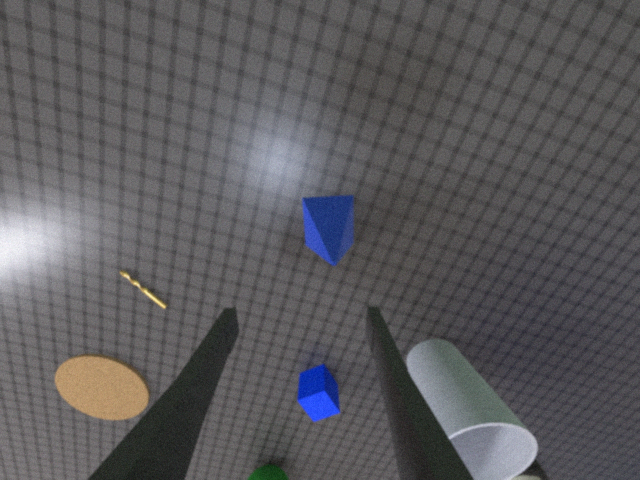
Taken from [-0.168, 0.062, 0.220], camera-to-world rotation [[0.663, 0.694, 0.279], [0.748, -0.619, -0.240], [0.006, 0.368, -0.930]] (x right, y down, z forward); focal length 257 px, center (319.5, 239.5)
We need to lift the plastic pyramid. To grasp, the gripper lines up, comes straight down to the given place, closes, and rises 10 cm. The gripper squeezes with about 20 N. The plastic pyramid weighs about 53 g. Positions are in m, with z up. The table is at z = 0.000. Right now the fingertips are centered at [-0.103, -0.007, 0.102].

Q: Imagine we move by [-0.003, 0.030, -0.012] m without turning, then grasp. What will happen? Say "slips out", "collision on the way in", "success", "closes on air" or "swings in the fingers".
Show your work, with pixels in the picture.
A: Open fingertips: [274, 273] and [399, 272]
Their height above the table: 0.090 m
Way in: clear.
Between the pads: nothing. They close 0.005 m short of it.
Answer: closes on air

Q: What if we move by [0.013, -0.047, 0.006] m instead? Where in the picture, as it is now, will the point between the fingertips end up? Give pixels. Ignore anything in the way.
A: [258, 381]

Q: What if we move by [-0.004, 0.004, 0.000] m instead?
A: [302, 310]

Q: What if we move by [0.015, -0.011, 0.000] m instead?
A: [305, 344]

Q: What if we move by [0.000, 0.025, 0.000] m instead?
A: [336, 293]

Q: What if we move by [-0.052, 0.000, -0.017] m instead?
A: [241, 243]

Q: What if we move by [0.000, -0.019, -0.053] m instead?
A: [288, 287]

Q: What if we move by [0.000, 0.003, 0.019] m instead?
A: [304, 340]

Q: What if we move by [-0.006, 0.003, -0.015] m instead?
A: [300, 293]
